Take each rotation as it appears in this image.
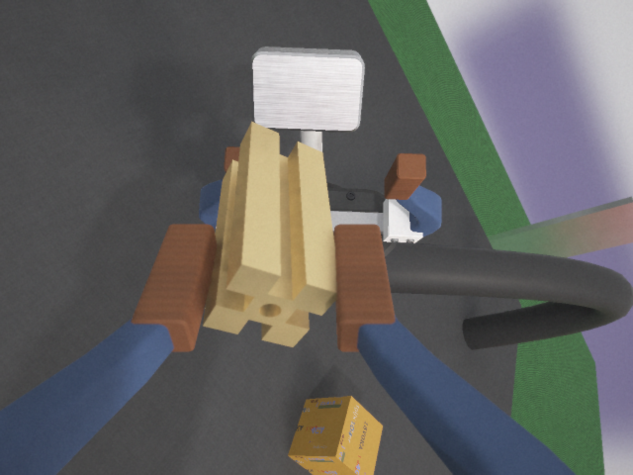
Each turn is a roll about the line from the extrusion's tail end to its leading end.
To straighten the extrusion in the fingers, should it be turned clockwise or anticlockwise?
Anticlockwise
